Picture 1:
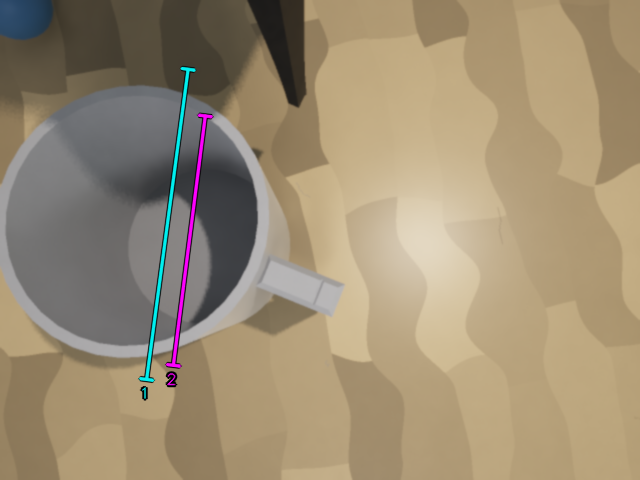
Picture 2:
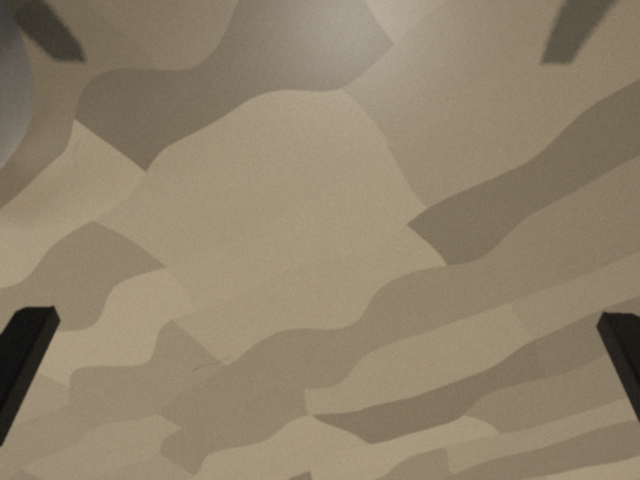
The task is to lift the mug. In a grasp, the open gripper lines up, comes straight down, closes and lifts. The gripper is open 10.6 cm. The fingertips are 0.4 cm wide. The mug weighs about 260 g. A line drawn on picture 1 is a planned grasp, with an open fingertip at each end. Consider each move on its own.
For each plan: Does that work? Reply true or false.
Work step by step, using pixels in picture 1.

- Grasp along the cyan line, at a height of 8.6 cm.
Open fingertips: [146, 379] and [188, 69]
Way in: clear.
The fingers overlap it by 0.9 cm from their tips.
Width at the pads: 8.4 cm
Once gripped, the pads press on it about 10° from head-on.
Weight: about 260 g
Center of mass: [196, 242], 0.3 cm horizontally from the middle of where it's gripped
The pads can hold that.
Answer: true

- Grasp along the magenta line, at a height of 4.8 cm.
Open fingertips: [173, 365] and [205, 115]
Way in: clear.
The fingers overlap it by 4.8 cm from their tips.
Width at the pads: 8.5 cm
Once gripped, the pads press on it head-on.
Weight: about 260 g
Center of mass: [196, 242], 0.2 cm horizontally from the middle of where it's gripped
The pads can hold that.
Answer: true
